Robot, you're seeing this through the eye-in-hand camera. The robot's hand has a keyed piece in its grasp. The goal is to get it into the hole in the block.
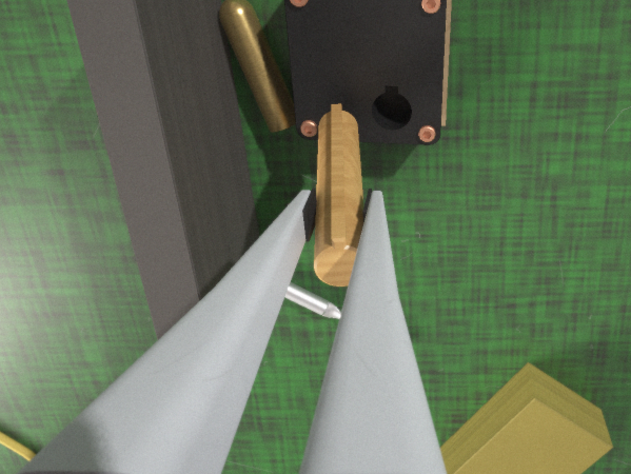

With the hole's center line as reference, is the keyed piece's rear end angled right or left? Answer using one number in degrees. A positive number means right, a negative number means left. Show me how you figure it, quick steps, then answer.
Tip at [338, 126]
50 mm back along its center line: [339, 198]
If it were straight, that would be at [313, 189]
The difference has a component of 27.6 px right
At about 3.23 px/mm, that's 27.6 / 3.23 = 8.5 mm
Its rear end leans asin(8.5 / 50) = 10° that way, so its tip points left
Answer: 10

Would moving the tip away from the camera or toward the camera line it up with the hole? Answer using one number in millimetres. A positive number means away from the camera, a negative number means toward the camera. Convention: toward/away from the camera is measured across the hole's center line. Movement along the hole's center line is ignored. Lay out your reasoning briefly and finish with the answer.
Tip at [338, 126], hole at [391, 111]
Gap along the axis ≈ 11.4 mm
Pushed straight in, it lands at [342, 115]
Its miss has a component of 19.5 px away from the camera
Scale that way ≈ 2.35 px/mm
Offset = 19.5 / 2.35 = 8.3 mm
Answer: -8.3

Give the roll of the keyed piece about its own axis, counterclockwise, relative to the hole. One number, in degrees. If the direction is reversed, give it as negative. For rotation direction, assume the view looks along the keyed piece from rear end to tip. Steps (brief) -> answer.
Across its tip, its midline runs from [321, 127] to [355, 125]
Matched to the hole, that would run from [321, 127] to [355, 126]
So it's rolled about 2° counterclockwise
Answer: 2

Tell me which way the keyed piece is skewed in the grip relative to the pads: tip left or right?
left

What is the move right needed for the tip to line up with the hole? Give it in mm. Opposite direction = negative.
17.8

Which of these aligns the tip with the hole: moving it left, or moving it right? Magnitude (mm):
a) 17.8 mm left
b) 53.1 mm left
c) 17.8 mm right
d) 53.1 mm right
c
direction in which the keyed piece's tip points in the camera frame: [-0.14, -0.59, 0.79]
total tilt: 10°
